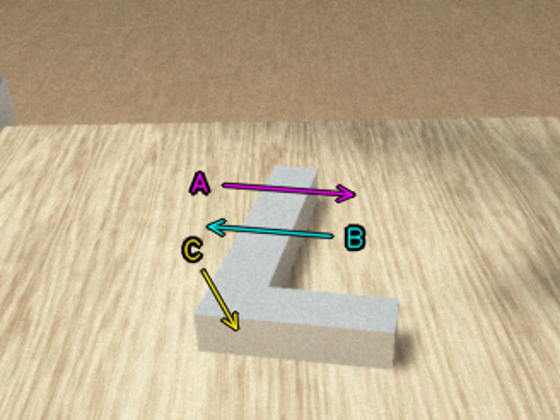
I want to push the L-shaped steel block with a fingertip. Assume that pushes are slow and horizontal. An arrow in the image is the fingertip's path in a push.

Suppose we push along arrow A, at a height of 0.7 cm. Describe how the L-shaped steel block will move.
It slides, and turns clockwise by about 25° (seen from above).
